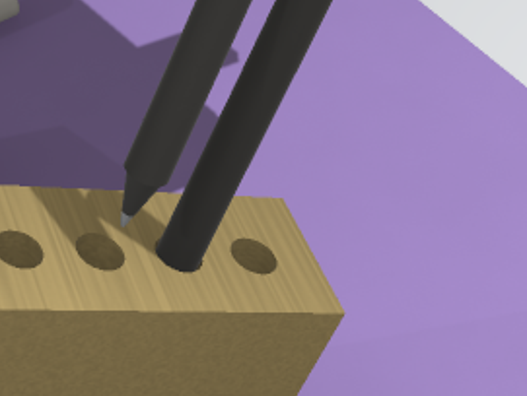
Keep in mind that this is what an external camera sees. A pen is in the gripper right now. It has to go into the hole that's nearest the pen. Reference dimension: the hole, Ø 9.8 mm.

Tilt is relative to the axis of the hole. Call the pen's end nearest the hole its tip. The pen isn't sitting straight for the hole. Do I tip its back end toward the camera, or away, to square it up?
Toward
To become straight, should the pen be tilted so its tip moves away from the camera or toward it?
It should be tilted so its tip moves away from the camera.
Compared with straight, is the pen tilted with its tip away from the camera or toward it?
It's tilted with its tip toward the camera.
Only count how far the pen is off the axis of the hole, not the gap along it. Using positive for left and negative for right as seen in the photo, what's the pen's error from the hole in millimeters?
-1.7 mm
